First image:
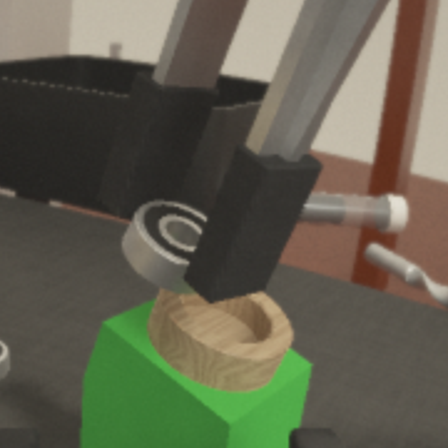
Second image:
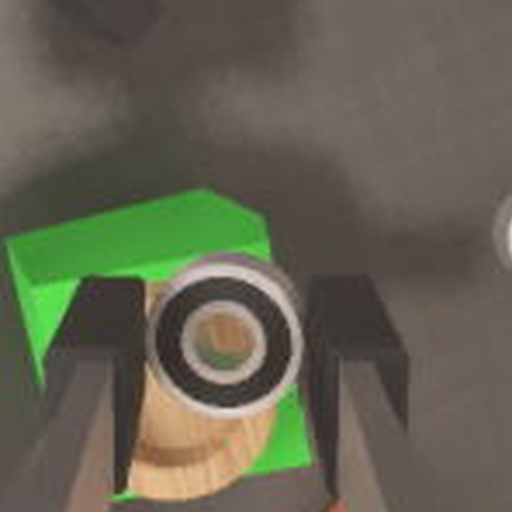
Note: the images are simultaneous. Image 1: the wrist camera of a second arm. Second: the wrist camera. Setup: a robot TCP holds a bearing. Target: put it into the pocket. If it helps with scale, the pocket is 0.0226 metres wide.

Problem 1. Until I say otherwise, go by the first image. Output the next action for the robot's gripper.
Tilt the bearing's back end 7° left and 5° away from the camera, pivoting on its leading end. Move the bearing 17.0 mm right and 7.4 mm away from the camera. Then guide it straight in.
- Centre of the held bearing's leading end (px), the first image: (169, 258)
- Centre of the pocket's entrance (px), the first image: (228, 310)
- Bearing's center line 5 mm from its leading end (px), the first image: (178, 242)
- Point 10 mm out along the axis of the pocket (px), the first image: (244, 276)
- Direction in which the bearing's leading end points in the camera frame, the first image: [-0.40, 0.64, 0.65]
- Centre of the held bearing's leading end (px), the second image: (230, 325)
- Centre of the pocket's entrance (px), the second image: (170, 401)
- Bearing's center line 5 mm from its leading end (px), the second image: (225, 336)
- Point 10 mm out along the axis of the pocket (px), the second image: (166, 428)
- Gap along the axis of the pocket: 10.7 mm
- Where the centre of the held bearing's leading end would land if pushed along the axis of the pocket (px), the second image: (230, 303)
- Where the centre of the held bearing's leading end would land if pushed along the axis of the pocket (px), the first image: (154, 296)
